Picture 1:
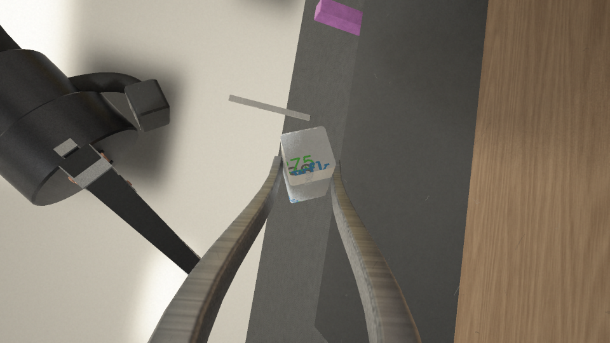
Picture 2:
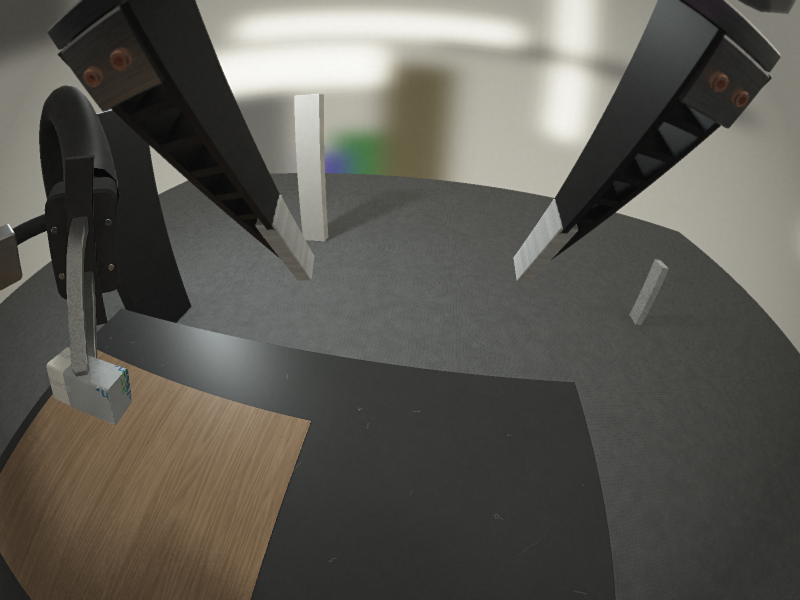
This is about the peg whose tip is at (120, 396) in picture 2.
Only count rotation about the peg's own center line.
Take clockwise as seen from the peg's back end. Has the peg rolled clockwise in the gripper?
no
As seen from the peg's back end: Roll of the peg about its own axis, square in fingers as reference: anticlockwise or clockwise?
anticlockwise
